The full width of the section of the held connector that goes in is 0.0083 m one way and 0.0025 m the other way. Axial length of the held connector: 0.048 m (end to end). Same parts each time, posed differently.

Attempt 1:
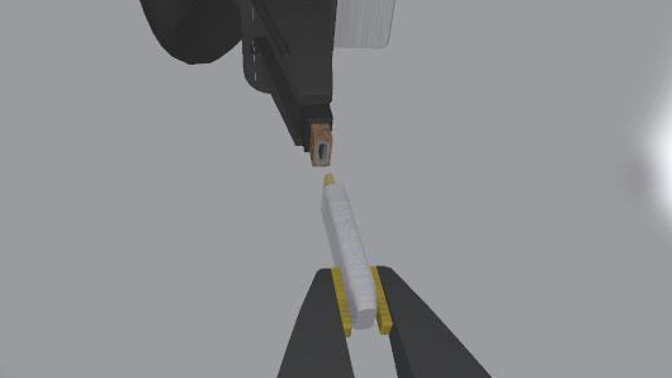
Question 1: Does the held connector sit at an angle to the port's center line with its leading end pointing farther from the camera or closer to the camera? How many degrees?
3 degrees farther

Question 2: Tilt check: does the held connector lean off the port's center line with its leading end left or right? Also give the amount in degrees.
3 degrees left

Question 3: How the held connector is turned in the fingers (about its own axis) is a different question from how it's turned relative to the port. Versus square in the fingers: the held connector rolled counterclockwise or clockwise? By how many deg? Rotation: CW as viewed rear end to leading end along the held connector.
0 degrees

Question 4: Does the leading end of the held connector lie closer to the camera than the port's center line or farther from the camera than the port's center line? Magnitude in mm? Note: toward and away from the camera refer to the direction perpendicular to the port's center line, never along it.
1 mm farther

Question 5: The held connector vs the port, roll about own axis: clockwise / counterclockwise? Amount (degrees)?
0 degrees
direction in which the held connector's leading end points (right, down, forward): [-0.12, -0.77, 0.62]

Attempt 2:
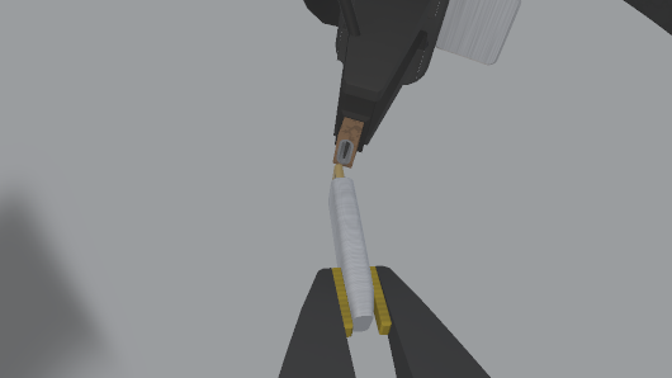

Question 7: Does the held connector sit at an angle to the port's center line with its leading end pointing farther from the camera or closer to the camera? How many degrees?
4 degrees farther

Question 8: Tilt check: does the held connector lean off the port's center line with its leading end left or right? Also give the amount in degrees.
21 degrees left

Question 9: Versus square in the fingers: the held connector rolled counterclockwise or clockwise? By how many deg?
0 degrees

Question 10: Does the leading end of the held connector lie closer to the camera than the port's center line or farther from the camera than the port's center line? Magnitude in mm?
9 mm farther

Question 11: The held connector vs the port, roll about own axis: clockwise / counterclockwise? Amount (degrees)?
2 degrees counterclockwise
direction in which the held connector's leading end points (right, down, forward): [-0.05, -0.85, 0.53]
